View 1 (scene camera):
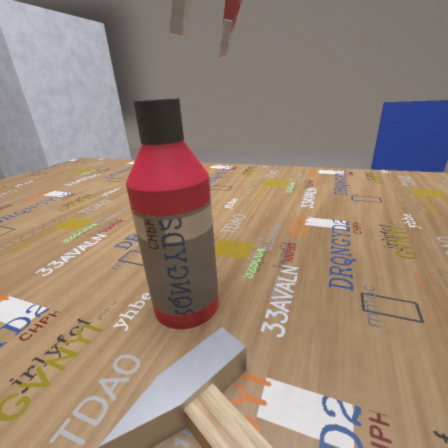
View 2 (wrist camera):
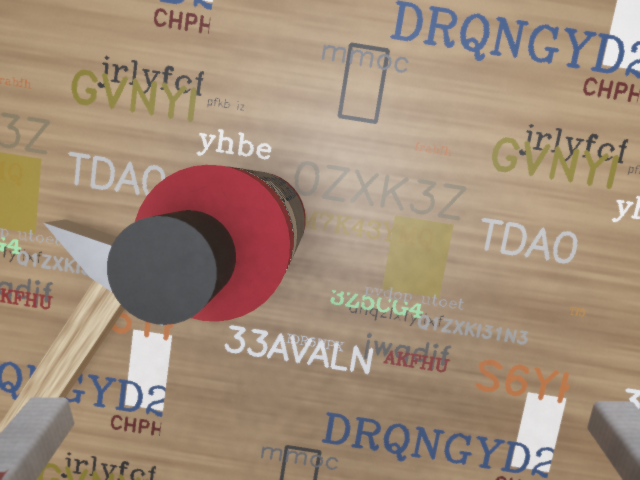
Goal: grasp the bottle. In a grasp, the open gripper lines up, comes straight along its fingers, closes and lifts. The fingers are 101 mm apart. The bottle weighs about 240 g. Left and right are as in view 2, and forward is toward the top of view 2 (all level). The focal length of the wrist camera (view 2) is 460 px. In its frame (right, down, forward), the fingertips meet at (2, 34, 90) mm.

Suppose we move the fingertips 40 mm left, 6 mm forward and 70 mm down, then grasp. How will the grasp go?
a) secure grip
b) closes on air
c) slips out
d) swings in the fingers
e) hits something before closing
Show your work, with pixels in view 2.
Open fingertips: (67, 293) and (357, 293)
Their height above the table: 123 mm
Way in: clear.
The fingers overlap it by 10 mm from their tips.
They meet a corner or a slope.
That's too steep for friction to hold.
Answer: c

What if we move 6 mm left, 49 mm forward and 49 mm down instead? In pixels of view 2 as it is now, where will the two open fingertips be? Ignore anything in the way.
(134, 166) and (484, 165)

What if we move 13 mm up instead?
(32, 446) and (631, 452)

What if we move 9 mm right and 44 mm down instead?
(185, 336) and (533, 337)

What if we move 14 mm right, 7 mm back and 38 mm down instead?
(197, 367) and (561, 369)

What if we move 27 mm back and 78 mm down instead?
(193, 376) and (464, 377)
